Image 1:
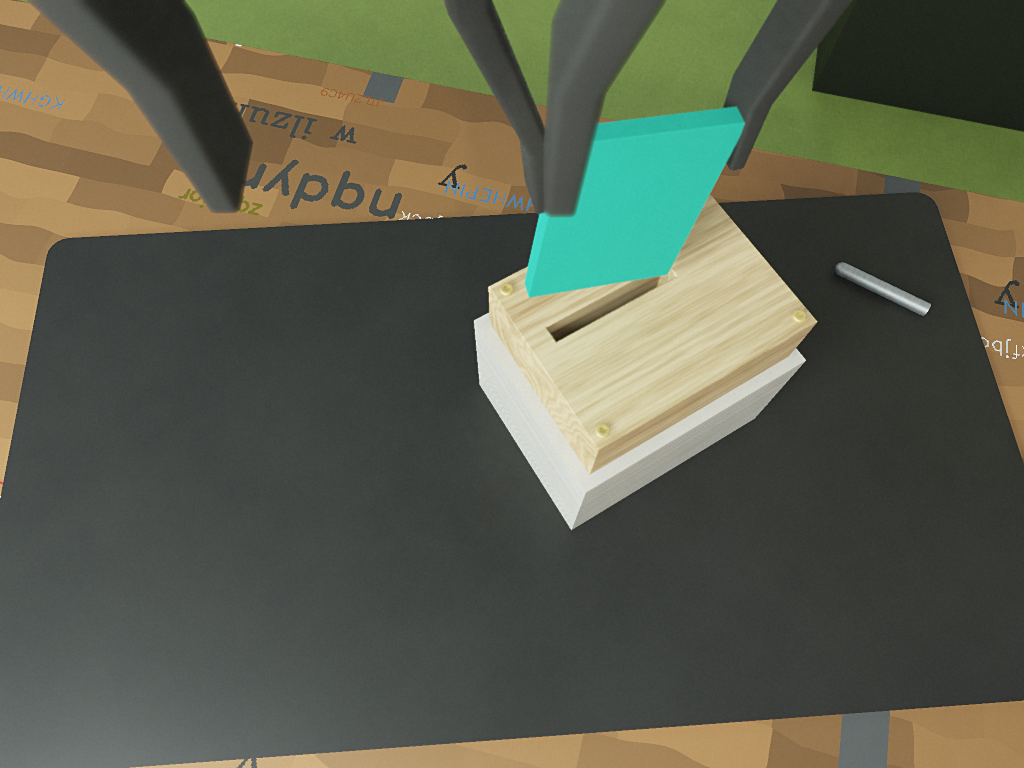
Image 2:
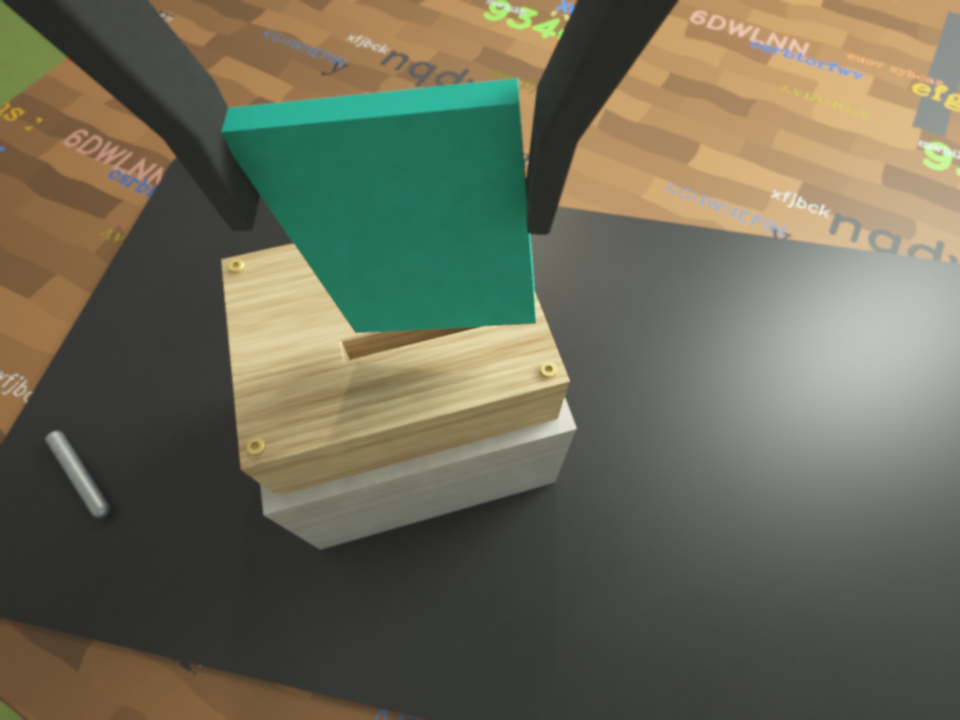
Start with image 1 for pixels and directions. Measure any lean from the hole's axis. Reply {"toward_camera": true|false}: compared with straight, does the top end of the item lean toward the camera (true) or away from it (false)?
{"toward_camera": false}
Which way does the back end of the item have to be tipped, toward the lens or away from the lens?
Toward the lens
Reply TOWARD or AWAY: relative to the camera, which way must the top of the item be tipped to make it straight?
TOWARD
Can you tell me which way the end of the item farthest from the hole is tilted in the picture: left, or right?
Right
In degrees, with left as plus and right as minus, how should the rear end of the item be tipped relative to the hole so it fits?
+5°
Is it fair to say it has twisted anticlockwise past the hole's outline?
No
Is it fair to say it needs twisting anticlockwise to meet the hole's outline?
Yes
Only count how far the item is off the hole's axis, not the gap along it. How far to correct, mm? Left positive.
-8 mm
